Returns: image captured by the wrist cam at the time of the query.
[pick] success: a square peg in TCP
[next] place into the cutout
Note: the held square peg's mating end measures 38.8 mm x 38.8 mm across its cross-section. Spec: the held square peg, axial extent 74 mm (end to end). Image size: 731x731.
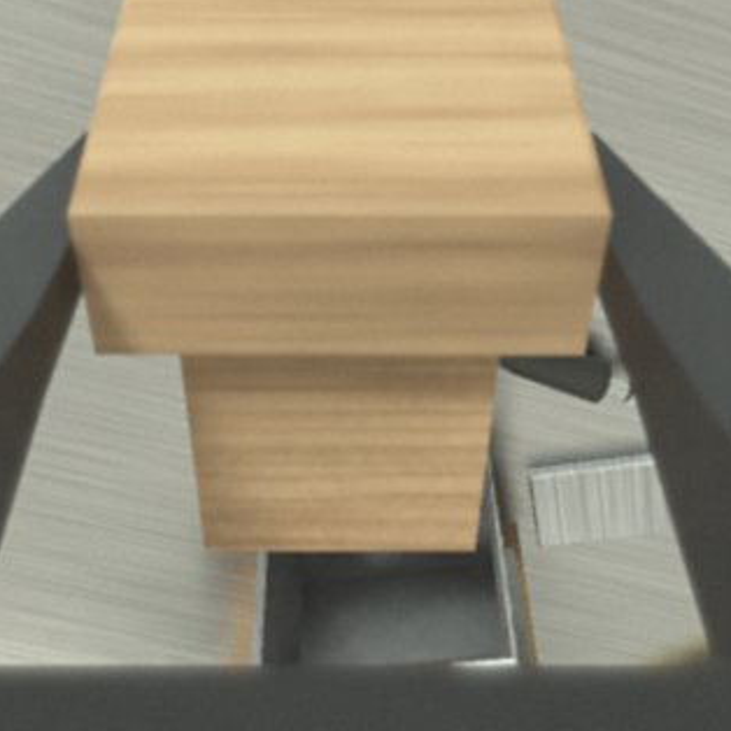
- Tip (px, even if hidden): [339, 444]
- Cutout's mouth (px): [377, 560]
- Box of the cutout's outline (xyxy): [259, 458, 505, 677]
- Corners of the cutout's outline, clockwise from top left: [271, 483], [480, 458], [505, 653], [259, 677]
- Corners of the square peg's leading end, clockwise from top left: [231, 356], [447, 356], [464, 547], [214, 547]
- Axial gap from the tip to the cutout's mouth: 29 mm
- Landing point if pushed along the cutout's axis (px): [369, 561]
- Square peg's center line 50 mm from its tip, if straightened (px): [275, 191]
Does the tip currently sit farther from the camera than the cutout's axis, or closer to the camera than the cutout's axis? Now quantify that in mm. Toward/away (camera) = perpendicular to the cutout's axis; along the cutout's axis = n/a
0 mm
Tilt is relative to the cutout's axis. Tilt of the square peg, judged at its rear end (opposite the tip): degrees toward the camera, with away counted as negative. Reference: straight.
7°
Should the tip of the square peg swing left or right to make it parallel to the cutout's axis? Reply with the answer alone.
Right
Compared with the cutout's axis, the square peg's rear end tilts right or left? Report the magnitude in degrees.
Right, 9°
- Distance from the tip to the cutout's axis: 2 mm
